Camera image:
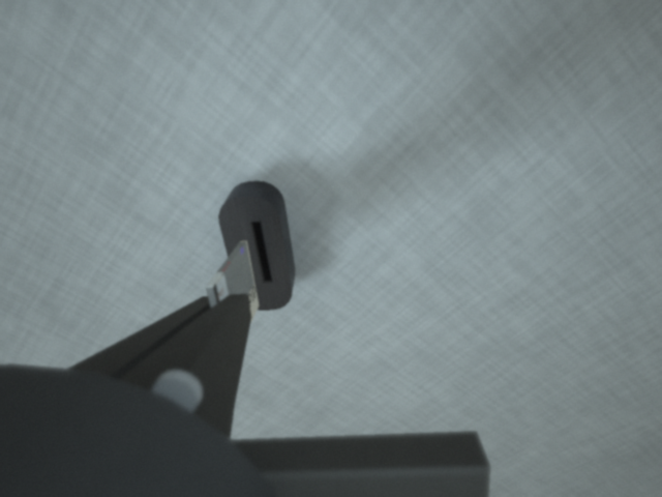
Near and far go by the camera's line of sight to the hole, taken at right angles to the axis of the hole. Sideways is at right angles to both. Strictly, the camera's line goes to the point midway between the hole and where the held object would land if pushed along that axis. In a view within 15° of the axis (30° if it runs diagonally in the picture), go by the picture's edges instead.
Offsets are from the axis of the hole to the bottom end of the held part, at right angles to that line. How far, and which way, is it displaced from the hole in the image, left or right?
1.7 mm left
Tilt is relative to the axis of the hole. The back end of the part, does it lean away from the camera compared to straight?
No
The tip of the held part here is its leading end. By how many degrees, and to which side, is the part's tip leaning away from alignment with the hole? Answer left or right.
6 degrees, right
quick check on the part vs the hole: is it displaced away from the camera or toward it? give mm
away from the camera, 2.2 mm
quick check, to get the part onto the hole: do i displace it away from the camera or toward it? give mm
toward the camera, 2.2 mm
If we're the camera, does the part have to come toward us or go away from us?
toward us
